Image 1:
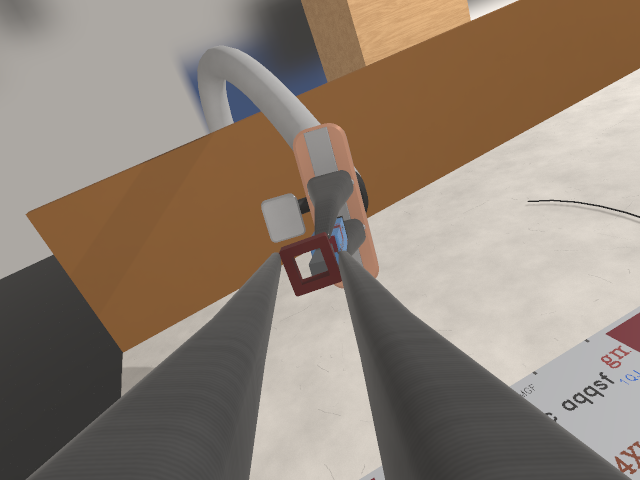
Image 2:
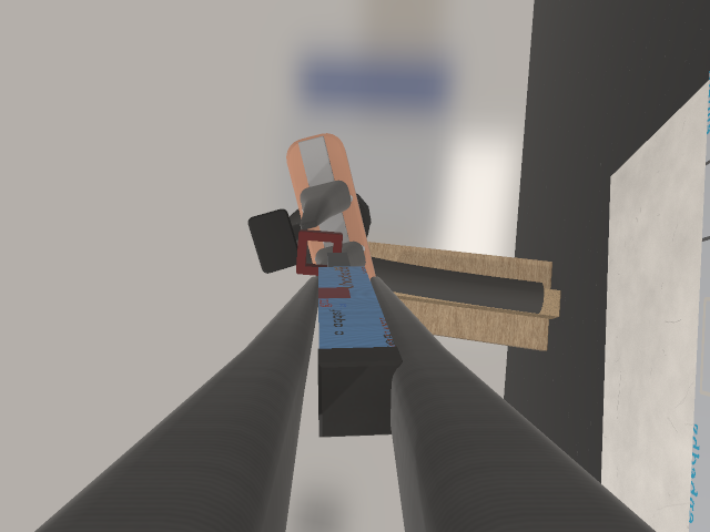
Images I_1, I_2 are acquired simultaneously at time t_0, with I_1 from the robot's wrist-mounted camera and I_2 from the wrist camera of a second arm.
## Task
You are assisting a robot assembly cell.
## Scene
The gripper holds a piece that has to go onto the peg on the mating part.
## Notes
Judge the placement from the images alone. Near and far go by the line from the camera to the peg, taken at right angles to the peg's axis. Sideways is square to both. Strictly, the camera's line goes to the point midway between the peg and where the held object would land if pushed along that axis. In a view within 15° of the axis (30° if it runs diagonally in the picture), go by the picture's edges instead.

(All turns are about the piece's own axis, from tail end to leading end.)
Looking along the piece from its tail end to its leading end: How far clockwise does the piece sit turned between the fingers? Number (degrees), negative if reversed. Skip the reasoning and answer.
-19
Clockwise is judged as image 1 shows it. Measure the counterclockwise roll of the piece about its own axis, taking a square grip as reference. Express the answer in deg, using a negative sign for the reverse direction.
19
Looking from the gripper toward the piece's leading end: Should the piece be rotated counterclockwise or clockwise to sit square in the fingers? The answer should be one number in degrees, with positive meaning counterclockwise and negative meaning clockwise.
-19
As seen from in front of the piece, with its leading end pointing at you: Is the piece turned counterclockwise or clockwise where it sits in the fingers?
clockwise
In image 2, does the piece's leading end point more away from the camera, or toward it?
toward
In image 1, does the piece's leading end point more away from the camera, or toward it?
away
